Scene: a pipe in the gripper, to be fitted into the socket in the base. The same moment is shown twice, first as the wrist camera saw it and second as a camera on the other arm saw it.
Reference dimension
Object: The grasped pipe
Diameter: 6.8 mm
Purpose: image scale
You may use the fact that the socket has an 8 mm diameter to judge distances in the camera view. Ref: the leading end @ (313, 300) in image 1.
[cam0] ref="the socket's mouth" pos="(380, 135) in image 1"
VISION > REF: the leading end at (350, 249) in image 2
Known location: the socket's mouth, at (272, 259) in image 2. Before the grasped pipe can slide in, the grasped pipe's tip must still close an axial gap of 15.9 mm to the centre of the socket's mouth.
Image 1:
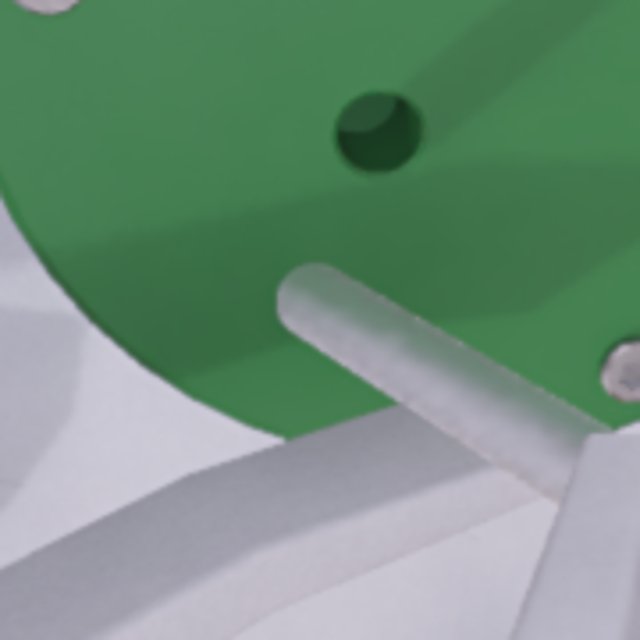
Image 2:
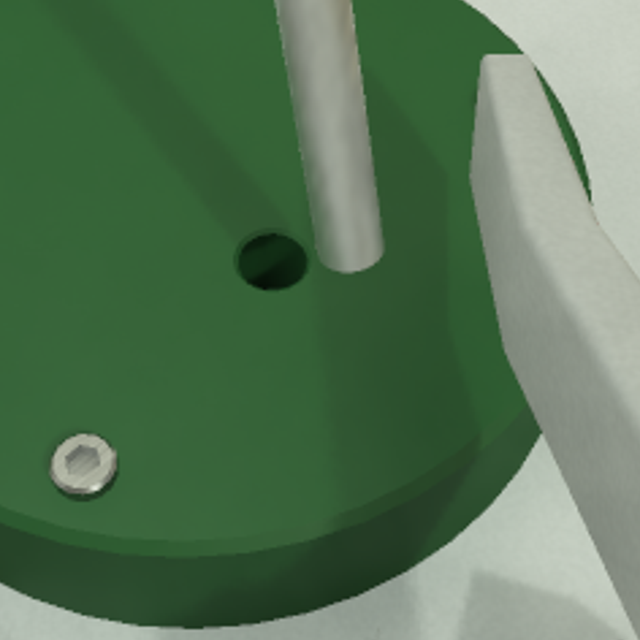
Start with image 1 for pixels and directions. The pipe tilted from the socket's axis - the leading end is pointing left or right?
left
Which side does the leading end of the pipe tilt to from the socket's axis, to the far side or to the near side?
far side
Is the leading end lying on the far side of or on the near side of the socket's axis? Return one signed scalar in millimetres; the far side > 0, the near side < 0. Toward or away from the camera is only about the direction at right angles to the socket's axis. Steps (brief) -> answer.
Image 1: leading end at (313, 300), socket at (380, 135)
Image 2: leading end at (350, 249), socket at (272, 259)
Let g be the gap along the axis, d the offset away from image 1's camera, and s the offset to the right in image 1
s ≈ -12.4 mm
In image 1 it looks 9.7 mm out along the axis: 0.39 g + 0.92 d + 0.06 s = 9.7
In image 2 it looks 0.7 mm out along the axis: 0.59 g + 0.23 d + 0.78 s = 0.7
Solving: g = 15.8 mm, d = 4.7 mm
Answer: +4.7
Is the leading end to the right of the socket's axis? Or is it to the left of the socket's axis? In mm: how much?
12.4 mm left
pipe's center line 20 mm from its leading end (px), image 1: (404, 356)
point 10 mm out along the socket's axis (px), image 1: (403, 173)
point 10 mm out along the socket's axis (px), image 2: (271, 205)
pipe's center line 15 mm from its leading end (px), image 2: (332, 131)
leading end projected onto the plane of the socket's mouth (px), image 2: (347, 335)
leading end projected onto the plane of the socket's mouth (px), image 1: (282, 232)
